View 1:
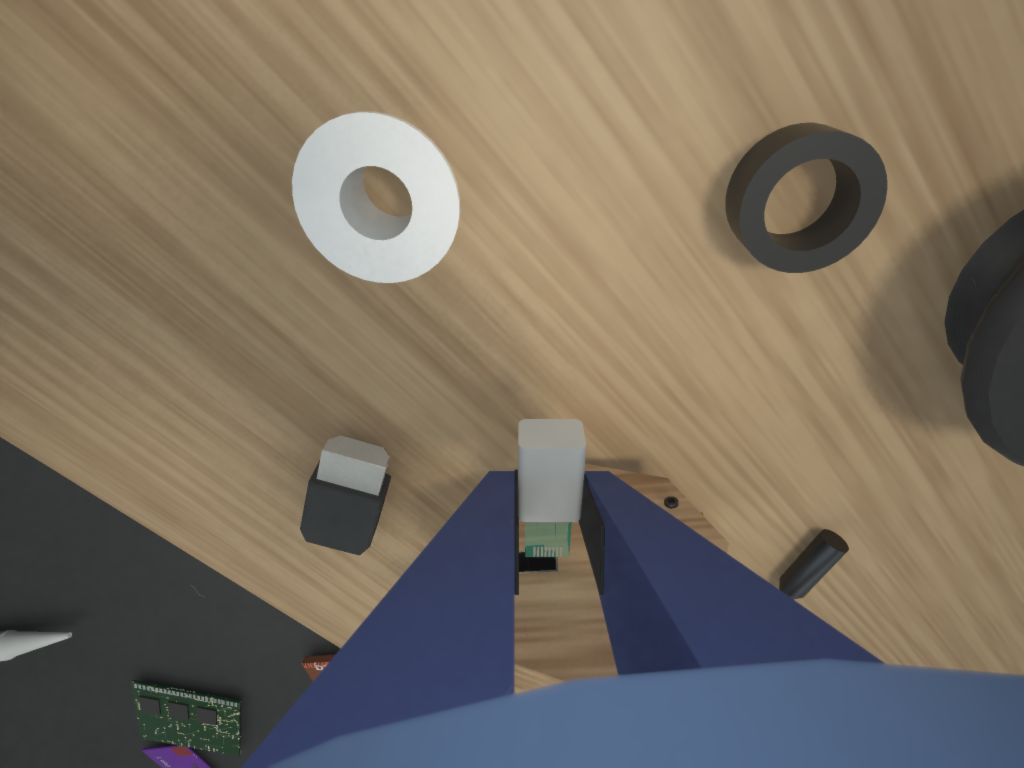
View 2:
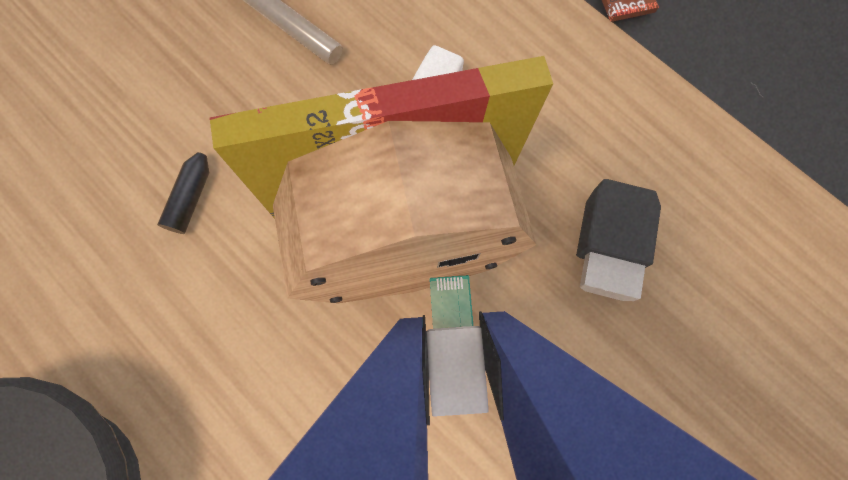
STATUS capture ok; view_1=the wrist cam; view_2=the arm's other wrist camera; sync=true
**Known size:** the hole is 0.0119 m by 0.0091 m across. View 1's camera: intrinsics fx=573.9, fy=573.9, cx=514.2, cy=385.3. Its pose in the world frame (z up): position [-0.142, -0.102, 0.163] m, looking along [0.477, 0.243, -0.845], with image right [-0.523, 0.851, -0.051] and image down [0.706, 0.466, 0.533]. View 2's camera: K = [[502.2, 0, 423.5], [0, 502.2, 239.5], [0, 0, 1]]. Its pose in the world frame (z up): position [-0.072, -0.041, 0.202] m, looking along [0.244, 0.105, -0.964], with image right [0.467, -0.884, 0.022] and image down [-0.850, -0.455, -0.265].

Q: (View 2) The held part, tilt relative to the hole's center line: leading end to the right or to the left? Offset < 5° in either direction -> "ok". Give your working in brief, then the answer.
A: Leading end at (449, 278)
30 mm back along its center line: (457, 382)
If it were straight, that would be at (473, 379)
The difference has a component of 16.3 px to the left
At about 3.52 px/mm, that's 16.3 / 3.52 = 4.6 mm
Its rear end leans asin(4.6 / 30) = 9° that way, so its leading end points to the right
=> Right
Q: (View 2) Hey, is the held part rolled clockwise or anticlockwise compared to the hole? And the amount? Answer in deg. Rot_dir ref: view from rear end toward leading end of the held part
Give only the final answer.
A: 3° anticlockwise
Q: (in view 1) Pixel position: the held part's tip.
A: (546, 547)
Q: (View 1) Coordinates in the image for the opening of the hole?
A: (534, 561)
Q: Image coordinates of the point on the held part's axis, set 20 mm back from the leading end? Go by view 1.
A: (549, 492)
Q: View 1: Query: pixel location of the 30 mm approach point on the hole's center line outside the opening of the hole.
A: (517, 478)
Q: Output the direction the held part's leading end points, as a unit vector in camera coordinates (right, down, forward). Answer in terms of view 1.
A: [0.00, 0.85, 0.52]
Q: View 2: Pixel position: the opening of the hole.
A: (458, 260)
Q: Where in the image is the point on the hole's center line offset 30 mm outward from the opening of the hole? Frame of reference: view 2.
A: (483, 360)
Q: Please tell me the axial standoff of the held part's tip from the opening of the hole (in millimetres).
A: 4.7
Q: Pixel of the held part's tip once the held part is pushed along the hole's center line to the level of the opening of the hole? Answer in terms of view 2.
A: (445, 263)
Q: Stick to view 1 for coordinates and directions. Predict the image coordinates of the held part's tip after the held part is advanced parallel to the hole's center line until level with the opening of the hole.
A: (548, 559)
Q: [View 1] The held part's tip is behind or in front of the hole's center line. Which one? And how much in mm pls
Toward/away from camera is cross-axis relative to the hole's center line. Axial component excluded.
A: 0.5 mm in front
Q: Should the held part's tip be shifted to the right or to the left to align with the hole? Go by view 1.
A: Left
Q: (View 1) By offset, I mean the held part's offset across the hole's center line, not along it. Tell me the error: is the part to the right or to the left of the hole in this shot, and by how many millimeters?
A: To the right, 4.0 millimeters
